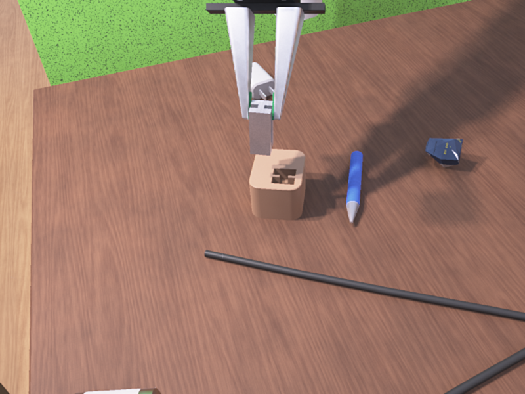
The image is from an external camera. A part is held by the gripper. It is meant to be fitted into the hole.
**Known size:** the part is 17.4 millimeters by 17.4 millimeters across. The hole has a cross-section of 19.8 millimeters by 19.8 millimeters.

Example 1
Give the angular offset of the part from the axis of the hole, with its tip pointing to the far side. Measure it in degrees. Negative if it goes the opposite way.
0
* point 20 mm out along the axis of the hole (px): (283, 158)

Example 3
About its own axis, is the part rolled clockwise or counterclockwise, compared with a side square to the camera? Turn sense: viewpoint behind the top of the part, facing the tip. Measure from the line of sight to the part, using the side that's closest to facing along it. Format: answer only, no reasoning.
clockwise
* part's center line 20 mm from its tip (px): (261, 129)
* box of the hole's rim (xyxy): [271, 168, 296, 184]
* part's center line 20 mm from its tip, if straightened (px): (260, 129)
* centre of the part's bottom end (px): (261, 148)
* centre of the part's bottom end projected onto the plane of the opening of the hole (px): (263, 171)

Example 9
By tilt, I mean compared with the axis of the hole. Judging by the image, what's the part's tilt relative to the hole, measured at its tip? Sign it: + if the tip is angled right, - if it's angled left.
-3°

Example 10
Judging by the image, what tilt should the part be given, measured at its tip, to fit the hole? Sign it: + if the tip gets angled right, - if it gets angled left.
3°
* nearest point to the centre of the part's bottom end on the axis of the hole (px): (283, 152)

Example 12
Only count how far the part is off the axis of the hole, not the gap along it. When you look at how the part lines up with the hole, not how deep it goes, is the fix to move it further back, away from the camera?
No

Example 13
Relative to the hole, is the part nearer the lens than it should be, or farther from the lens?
Farther

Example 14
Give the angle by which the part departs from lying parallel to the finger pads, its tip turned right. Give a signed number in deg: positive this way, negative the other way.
-3
